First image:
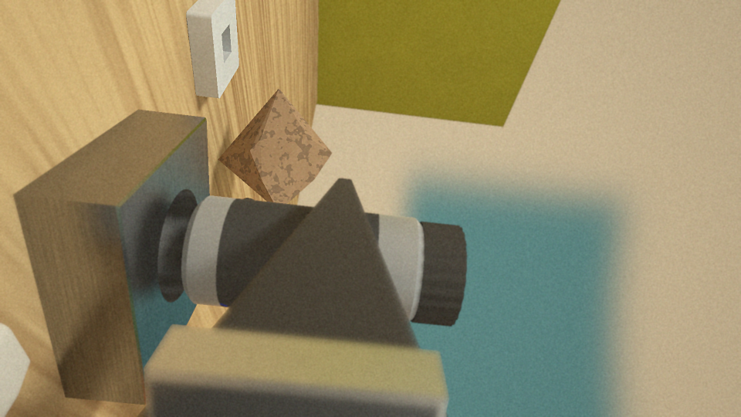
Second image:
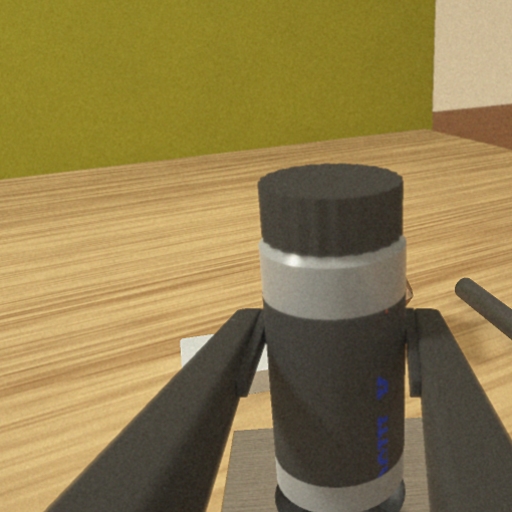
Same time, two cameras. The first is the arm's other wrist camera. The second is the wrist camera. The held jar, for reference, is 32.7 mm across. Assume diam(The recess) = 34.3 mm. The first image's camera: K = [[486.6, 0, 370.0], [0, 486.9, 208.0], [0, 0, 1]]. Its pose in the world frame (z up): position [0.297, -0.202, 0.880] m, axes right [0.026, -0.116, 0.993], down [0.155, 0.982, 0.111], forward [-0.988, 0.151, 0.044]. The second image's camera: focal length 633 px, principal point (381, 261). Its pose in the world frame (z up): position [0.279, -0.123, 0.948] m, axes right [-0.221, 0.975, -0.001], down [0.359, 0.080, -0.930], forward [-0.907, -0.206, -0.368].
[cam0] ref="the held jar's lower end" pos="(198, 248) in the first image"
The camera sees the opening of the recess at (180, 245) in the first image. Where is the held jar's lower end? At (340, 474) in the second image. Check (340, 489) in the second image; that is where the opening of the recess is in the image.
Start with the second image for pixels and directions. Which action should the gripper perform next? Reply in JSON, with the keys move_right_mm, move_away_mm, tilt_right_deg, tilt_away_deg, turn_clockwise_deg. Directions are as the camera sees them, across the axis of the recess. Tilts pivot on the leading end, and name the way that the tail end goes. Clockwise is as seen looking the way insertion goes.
{"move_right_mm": -0.2, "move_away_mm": 0.5, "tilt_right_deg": 0, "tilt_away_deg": 0, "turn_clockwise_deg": 0}
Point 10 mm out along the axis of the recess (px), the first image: (214, 248)
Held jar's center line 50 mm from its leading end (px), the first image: (362, 265)
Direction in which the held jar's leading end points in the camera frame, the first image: [-0.99, -0.11, -0.04]
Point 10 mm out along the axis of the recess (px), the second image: (339, 458)
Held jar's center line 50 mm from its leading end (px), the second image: (335, 299)
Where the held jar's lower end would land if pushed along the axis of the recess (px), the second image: (341, 491)
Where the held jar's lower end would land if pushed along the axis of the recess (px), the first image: (180, 246)
